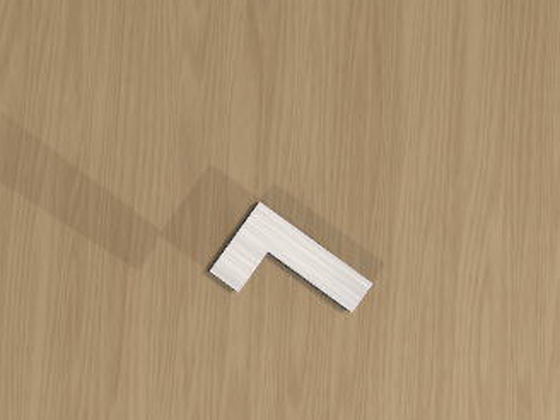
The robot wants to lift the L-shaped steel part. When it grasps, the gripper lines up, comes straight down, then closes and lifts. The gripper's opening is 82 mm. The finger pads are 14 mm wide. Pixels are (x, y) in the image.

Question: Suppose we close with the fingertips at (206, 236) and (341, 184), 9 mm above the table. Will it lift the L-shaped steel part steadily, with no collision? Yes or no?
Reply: No
